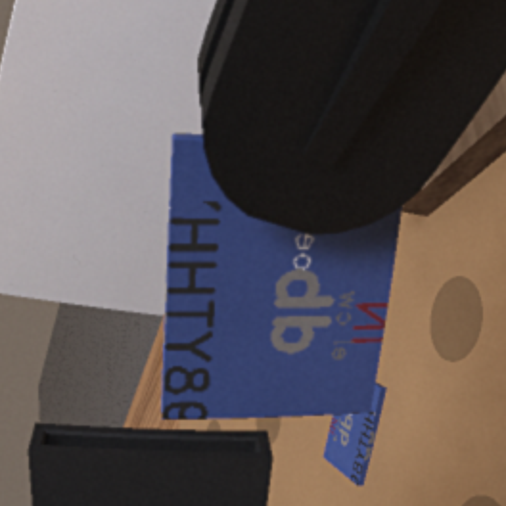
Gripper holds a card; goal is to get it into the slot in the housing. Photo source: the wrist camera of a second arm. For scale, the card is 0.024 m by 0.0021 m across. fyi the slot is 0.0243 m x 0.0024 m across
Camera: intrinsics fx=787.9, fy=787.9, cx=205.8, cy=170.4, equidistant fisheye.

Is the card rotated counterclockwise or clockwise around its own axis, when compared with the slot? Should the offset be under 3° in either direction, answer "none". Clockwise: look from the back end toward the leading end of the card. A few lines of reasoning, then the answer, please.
Across its leading end, its midline runs from [161, 415] to [367, 409]
Matched to the slot, that would run from [161, 411] to [369, 412]
So it's rolled about 4° counterclockwise
So: Counterclockwise
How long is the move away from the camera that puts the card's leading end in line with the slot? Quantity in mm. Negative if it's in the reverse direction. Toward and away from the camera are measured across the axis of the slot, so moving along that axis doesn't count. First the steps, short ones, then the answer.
Leading end at [267, 413], slot at [150, 442]
Gap along the axis ≈ 4.0 mm
Pushed straight in, it lands at [264, 441]
Its miss has a component of 8.3 px farther from the camera
Scale that way ≈ 4.97 px/mm
Offset = 8.3 / 4.97 = 1.7 mm
So: -1.7
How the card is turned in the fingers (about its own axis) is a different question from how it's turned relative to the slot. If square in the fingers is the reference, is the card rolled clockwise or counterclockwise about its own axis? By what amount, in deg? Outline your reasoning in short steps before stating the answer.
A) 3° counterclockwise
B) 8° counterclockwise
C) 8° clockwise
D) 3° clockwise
Across its leading end, its midline runs from [161, 415] to [367, 409]
Square in the fingers, that would run from [161, 412] to [368, 411]
So it's rolled about 3° counterclockwise
So: A
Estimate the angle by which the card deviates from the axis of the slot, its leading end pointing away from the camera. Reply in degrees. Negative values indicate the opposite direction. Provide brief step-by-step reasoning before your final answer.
If it were straight, the card would be seen about 57° from end-on
It's seen about 57° from end-on
Its back end leans 57 - 57 = 0°
So: 0
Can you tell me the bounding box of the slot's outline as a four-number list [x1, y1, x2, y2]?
[43, 431, 257, 450]
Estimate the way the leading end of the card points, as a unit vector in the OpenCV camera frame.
[-0.05, 0.96, 0.27]
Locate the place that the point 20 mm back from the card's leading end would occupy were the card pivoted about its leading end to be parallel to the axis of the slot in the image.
[283, 251]
